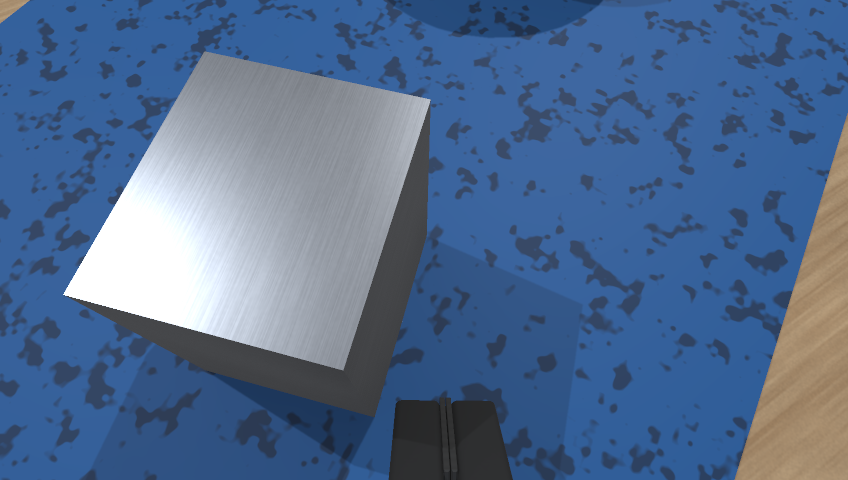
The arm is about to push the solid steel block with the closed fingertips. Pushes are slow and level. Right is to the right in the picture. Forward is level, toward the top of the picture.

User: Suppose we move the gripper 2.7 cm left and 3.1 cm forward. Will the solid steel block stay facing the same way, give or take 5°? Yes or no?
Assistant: No

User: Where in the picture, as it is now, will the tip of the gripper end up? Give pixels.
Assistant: (335, 305)
